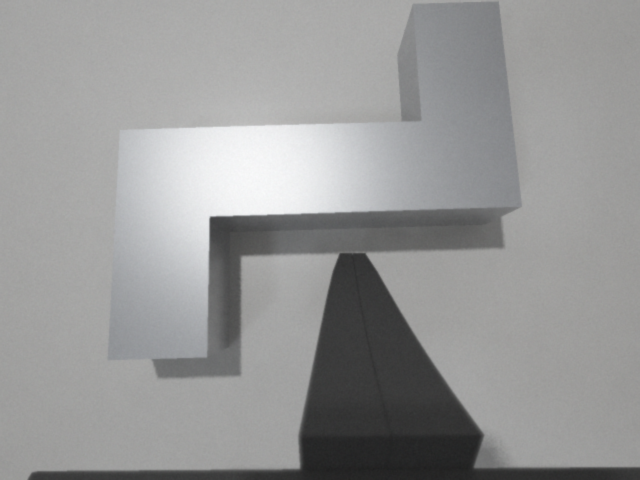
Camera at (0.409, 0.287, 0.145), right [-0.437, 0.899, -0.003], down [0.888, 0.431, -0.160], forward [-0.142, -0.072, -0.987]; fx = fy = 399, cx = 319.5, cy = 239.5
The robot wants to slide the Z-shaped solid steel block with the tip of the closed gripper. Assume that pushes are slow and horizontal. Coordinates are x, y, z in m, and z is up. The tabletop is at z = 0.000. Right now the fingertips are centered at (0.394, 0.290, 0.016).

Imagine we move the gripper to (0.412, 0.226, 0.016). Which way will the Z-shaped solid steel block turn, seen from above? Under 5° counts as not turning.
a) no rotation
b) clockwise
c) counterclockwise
b
